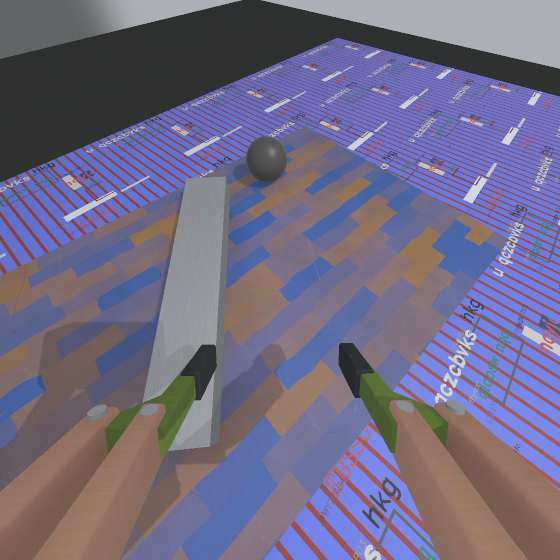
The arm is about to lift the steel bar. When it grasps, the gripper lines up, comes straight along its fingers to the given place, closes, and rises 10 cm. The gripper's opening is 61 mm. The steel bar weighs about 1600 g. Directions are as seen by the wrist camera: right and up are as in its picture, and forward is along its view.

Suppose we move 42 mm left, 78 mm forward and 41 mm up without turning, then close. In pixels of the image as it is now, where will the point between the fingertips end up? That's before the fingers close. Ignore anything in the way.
(229, 275)

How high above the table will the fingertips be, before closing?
6 mm

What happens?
A finger hits the steel bar on the way in.
